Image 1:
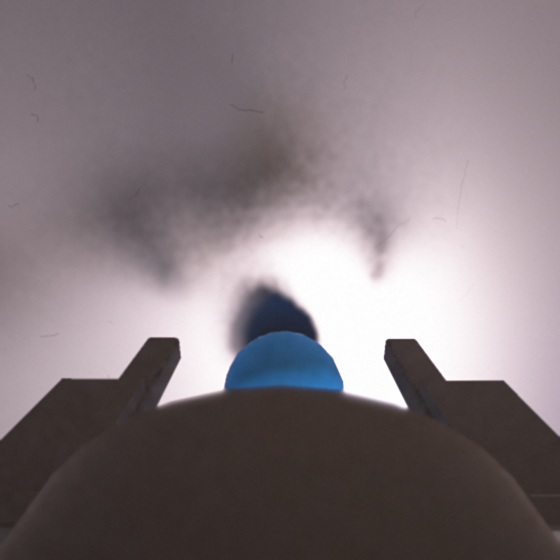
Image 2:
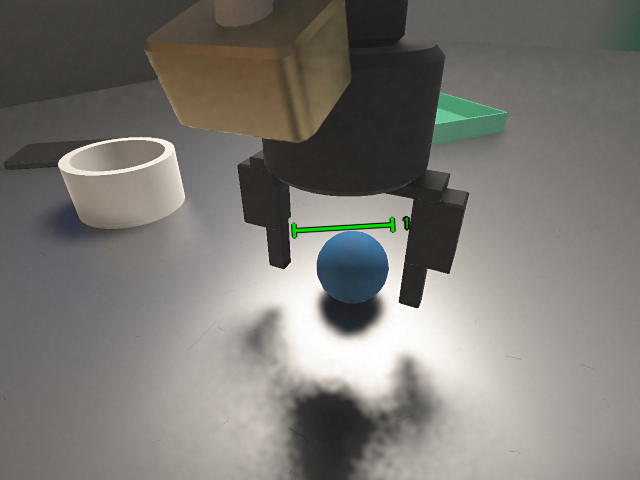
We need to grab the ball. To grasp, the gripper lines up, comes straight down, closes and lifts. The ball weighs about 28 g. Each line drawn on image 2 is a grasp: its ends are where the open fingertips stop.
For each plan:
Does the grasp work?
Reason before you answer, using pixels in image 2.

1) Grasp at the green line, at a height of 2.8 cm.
Open fingertips: (294, 230) and (392, 224)
Way in: clear.
Between the pads: nothing. They close 1.1 cm to the side of it.
Answer: No
